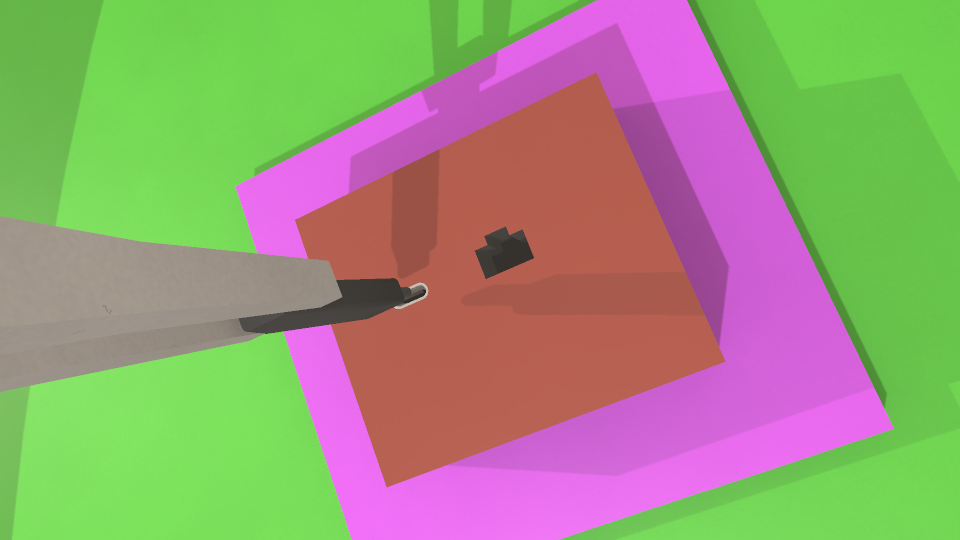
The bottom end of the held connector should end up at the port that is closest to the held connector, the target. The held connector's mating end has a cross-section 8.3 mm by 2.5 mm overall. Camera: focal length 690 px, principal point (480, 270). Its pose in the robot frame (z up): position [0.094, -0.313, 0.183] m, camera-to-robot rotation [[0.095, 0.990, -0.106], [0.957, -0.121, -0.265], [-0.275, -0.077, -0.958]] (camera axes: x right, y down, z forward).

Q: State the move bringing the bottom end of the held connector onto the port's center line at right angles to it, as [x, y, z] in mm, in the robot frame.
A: [-0.7, -0.3, 0.0]
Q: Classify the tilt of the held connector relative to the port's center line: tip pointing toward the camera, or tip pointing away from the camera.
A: Toward
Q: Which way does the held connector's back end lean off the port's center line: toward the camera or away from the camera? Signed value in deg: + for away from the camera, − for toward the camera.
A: 2
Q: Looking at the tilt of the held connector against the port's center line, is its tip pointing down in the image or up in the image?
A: Up
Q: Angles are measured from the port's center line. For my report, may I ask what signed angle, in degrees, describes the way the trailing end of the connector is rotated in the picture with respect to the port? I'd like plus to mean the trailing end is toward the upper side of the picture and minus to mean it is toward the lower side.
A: -5°
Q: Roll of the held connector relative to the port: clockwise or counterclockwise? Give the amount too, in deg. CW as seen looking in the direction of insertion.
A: 0°
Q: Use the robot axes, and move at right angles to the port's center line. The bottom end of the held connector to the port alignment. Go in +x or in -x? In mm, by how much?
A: -x, 1 mm
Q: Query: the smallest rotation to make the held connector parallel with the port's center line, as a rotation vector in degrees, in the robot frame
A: [-3, -4, 0]
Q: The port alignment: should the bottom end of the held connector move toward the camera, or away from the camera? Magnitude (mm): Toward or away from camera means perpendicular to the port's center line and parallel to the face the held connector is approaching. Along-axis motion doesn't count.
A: 0 mm
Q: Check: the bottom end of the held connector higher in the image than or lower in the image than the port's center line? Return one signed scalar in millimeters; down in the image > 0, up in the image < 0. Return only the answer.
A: 1
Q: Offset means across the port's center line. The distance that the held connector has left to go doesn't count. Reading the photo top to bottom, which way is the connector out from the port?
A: Toward the bottom
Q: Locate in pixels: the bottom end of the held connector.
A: (395, 297)
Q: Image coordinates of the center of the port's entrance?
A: (409, 295)
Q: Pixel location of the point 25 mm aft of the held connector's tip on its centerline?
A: (337, 302)
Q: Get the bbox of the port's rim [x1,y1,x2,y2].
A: [393, 285, 426, 306]
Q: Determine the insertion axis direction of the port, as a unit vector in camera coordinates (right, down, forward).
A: [0.28, 0.08, 0.96]
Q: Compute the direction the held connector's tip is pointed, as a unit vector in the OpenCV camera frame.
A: [0.32, 0.00, 0.95]
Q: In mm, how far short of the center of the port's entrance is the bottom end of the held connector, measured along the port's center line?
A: 9 mm
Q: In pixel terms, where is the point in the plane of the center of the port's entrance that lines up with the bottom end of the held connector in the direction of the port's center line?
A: (410, 298)
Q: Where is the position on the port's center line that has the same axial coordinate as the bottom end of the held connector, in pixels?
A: (394, 294)
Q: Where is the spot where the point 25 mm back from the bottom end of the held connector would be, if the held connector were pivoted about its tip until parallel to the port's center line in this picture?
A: (343, 292)
